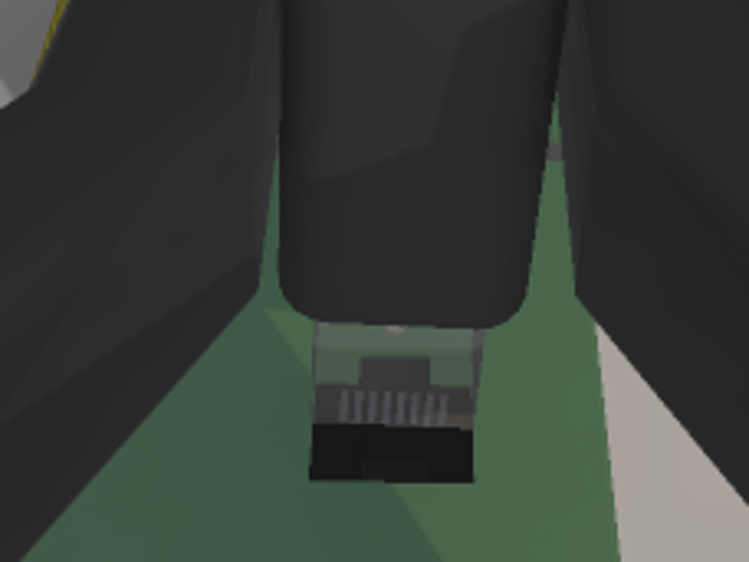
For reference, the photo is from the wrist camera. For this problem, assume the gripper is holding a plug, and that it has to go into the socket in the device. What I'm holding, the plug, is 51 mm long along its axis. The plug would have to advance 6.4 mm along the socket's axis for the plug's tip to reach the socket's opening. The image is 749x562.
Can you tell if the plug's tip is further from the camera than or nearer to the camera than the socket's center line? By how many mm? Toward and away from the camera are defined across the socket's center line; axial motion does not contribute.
Further, 0.1 mm

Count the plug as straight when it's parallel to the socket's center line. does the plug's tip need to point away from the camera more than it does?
yes

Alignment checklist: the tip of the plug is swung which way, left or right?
left

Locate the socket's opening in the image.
(392, 431)

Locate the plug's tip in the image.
(393, 381)

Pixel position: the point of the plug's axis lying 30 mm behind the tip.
(415, 87)

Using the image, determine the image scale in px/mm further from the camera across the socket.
13.7

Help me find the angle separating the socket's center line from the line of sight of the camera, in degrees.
29 degrees

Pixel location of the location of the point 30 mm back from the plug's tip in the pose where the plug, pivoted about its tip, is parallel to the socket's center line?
(394, 99)

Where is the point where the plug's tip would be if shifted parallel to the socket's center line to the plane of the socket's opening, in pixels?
(393, 431)

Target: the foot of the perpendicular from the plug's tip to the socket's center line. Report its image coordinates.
(392, 382)
